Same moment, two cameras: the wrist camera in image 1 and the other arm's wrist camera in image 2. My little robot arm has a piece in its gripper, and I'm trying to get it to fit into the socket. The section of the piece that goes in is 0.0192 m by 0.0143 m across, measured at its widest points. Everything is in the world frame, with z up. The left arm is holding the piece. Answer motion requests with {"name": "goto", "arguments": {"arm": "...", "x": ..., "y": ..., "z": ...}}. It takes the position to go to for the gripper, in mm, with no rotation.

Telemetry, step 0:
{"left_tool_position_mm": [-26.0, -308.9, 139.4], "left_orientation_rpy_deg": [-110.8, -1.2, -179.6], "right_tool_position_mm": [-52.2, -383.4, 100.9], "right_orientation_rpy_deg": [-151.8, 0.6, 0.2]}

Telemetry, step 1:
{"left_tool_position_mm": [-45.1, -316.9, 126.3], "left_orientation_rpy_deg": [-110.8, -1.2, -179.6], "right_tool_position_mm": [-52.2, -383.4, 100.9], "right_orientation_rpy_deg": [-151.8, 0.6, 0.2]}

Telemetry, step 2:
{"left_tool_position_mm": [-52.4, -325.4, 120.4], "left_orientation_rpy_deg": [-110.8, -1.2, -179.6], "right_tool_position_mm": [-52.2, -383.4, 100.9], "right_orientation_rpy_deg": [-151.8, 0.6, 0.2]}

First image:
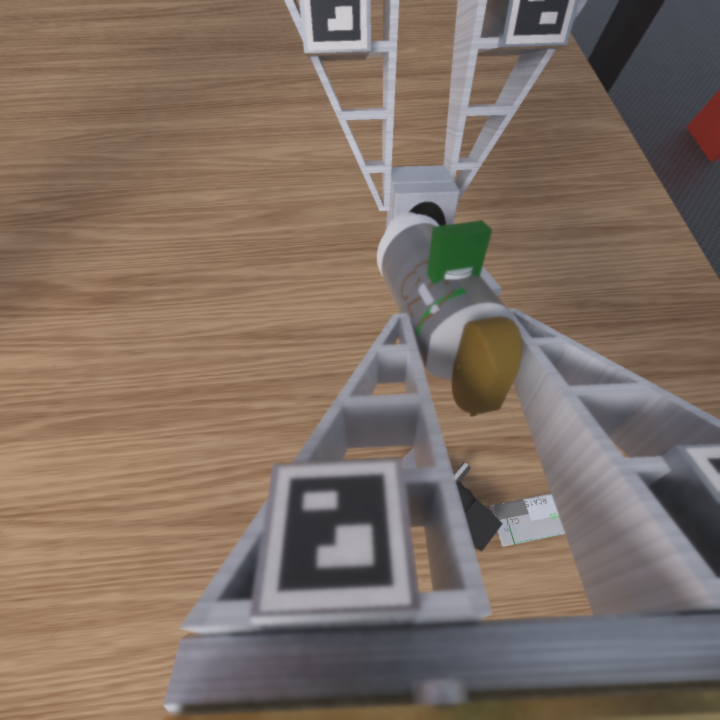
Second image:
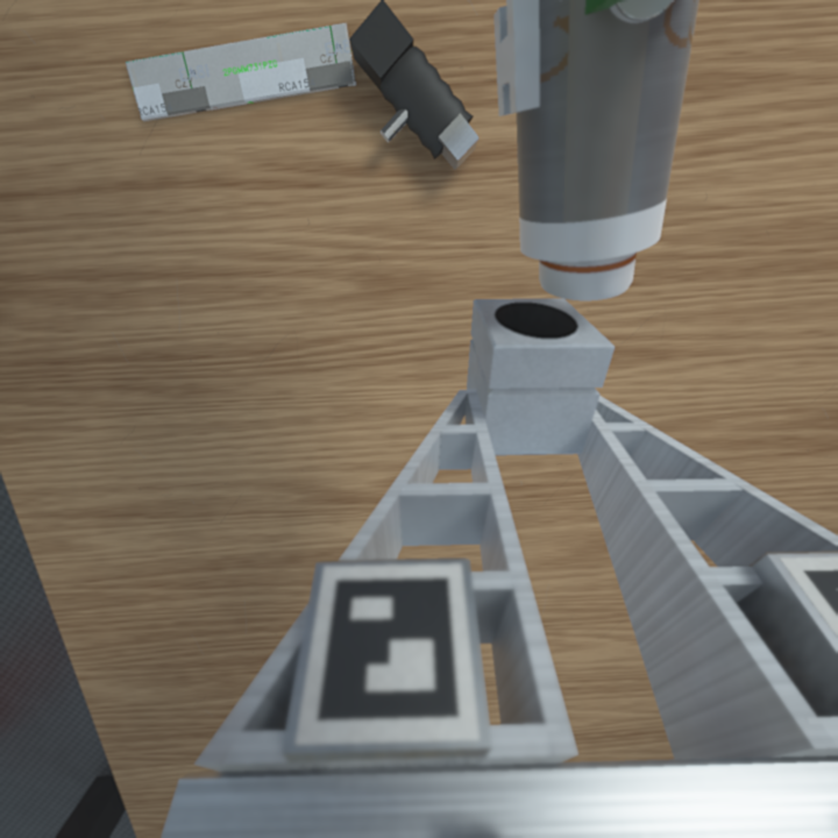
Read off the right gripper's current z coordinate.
100.9

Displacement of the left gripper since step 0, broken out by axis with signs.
[-26.4, -16.5, -19.0]
